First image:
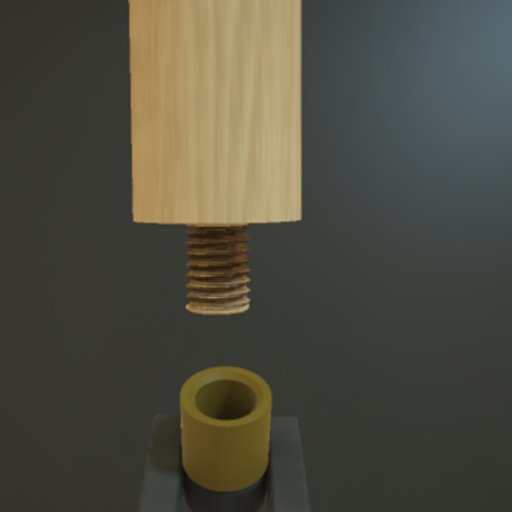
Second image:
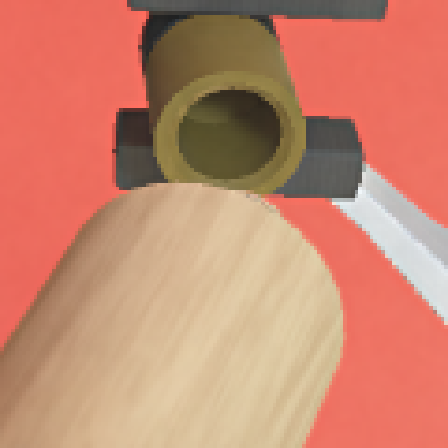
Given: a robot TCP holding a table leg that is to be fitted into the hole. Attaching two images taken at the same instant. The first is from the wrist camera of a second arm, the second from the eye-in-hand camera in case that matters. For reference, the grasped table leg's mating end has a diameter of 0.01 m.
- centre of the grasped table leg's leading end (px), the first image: [218, 308]
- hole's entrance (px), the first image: [225, 394]
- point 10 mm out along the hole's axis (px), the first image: [226, 345]
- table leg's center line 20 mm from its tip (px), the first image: [216, 176]
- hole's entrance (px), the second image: [230, 139]
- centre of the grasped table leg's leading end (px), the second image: [240, 234]
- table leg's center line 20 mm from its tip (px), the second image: [178, 349]
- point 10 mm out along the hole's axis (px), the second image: [242, 188]
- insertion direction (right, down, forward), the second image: [0.03, -0.49, 0.87]
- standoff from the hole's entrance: 16.4 mm
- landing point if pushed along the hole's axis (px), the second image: [221, 151]
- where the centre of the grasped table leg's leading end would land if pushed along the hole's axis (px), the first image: [217, 391]

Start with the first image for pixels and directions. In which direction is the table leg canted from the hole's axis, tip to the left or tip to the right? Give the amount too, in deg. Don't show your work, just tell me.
right, 1°

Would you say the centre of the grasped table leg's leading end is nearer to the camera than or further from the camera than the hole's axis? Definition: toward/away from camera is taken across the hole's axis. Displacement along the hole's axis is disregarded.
further

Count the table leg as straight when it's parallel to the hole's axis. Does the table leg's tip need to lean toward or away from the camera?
It needs to lean away from the camera.

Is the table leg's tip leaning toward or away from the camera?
It's leaning toward the camera.

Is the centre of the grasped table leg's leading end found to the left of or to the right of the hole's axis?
left

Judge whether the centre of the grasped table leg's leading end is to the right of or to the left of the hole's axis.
left
